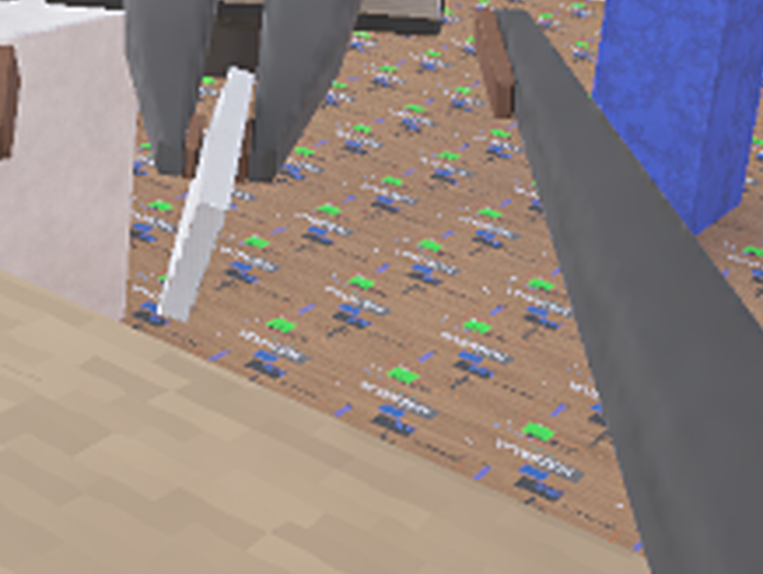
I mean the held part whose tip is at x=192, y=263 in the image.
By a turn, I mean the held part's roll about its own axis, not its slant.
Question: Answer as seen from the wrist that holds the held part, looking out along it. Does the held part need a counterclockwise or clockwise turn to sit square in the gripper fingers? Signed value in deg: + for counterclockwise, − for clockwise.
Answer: -15

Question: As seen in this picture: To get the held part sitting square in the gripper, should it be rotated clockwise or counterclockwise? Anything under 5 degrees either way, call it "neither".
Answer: Counterclockwise

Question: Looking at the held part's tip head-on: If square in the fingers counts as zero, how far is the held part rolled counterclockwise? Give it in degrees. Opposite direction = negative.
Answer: -15

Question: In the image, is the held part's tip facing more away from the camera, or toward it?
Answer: Toward

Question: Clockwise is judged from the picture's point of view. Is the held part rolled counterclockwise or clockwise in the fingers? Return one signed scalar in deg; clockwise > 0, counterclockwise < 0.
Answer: 15
